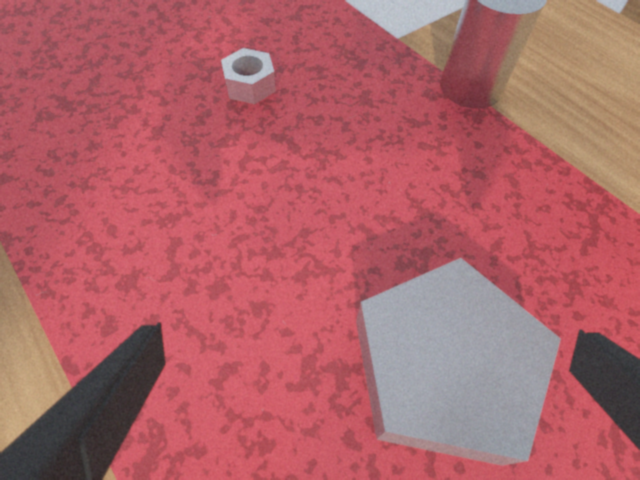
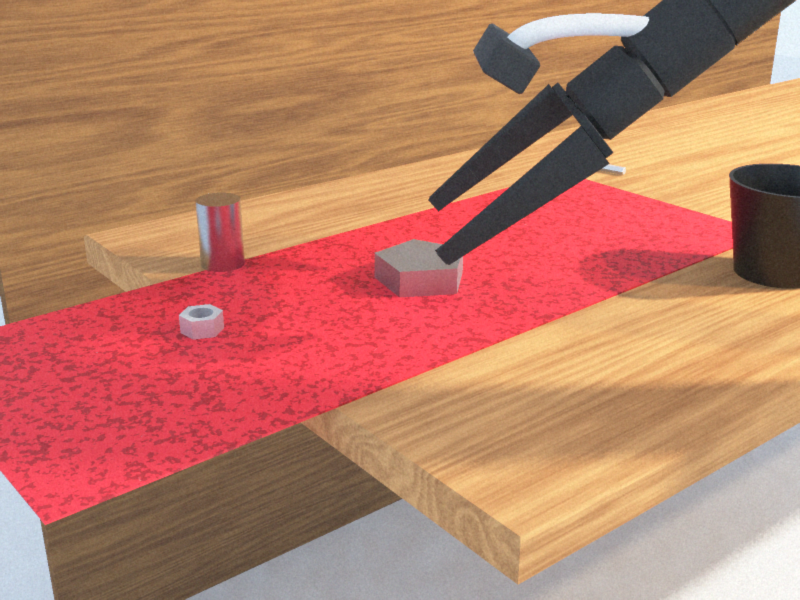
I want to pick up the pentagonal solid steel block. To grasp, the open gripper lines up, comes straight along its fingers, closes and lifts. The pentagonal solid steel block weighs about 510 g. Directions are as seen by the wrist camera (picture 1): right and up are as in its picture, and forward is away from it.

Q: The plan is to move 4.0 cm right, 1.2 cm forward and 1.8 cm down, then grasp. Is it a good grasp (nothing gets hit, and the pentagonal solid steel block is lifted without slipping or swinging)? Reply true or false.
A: false

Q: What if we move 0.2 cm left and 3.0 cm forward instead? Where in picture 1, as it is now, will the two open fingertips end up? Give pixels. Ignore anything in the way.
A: (189, 321) and (513, 327)

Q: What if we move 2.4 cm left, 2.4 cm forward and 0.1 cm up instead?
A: (116, 321) and (454, 327)

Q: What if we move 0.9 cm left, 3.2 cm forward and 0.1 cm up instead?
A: (169, 317) and (490, 322)
